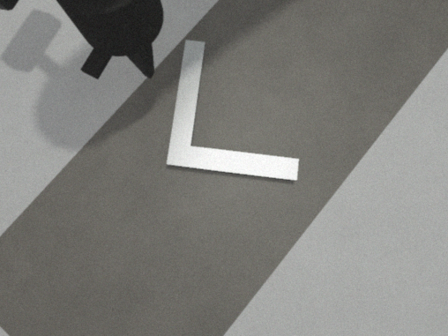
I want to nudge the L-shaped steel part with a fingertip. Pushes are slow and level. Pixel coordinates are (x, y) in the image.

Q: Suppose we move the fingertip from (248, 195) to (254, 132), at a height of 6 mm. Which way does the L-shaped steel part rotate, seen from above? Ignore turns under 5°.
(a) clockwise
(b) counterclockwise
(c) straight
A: b
